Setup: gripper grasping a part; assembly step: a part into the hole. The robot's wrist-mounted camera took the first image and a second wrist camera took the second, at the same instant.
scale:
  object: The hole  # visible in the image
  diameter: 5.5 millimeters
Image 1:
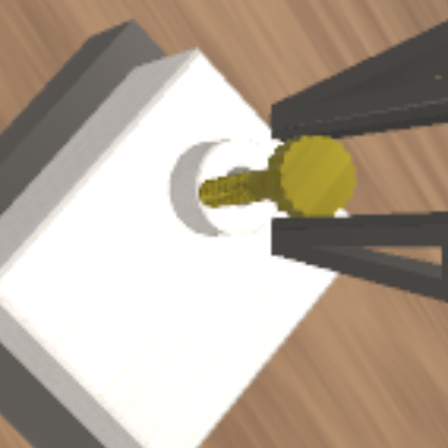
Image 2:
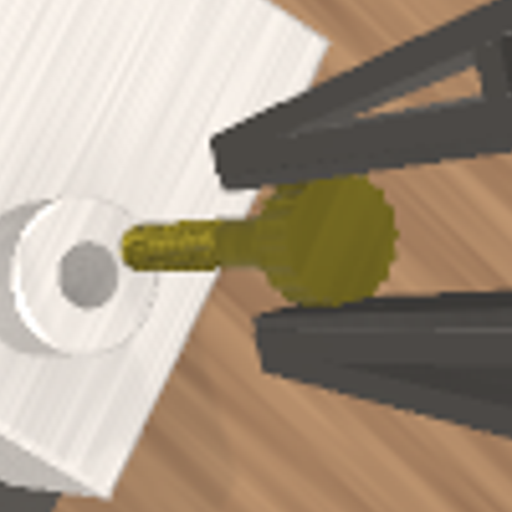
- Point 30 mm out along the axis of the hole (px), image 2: [332, 256]
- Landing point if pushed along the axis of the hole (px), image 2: [136, 248]
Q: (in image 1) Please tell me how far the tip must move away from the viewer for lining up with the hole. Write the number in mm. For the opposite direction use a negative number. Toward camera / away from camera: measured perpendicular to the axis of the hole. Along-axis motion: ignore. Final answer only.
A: 5
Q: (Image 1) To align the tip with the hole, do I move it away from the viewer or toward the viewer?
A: Away
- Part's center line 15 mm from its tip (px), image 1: [276, 183]
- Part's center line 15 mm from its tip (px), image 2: [261, 242]
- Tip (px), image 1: [211, 193]
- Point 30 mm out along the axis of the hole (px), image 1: [403, 171]
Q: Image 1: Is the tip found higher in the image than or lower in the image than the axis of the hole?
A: Lower
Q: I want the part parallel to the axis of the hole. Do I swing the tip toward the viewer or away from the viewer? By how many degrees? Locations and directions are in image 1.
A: 2° toward
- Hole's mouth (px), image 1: [241, 186]
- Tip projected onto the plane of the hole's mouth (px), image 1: [209, 193]
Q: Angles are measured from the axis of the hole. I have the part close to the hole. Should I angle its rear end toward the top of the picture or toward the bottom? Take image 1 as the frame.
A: Bottom
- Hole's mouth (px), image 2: [88, 275]
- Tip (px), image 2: [138, 248]
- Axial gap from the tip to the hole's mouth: 0 mm
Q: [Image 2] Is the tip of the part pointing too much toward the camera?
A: Yes
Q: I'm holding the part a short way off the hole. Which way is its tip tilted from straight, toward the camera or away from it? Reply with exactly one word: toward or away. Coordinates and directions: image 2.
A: toward
